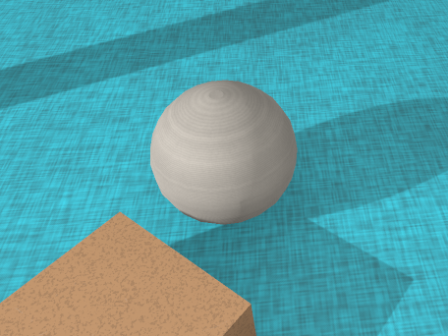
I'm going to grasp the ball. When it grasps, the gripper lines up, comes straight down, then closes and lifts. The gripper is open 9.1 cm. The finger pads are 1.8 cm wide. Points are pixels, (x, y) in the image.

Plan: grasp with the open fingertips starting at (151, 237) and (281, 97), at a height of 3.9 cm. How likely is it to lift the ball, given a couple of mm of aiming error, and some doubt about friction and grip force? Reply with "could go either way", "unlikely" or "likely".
likely
